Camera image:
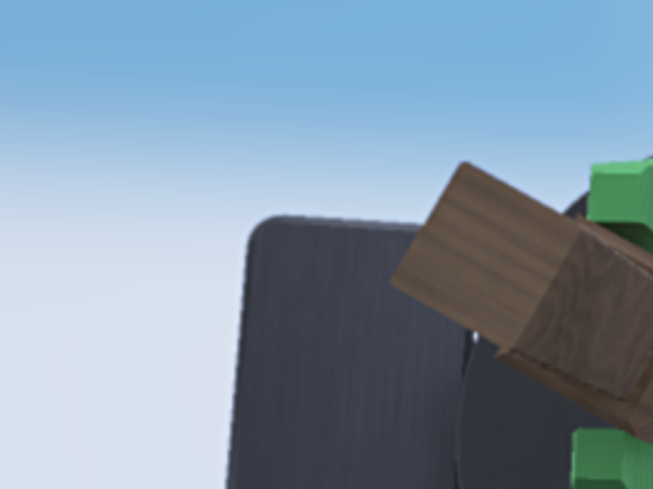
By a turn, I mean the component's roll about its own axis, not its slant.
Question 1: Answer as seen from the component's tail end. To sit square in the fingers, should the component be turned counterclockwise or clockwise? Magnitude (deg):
27.1 deg clockwise
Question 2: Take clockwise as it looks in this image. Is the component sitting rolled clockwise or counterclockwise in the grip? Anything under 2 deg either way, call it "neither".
clockwise
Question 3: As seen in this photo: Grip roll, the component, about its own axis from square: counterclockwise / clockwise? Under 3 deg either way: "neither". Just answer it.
clockwise
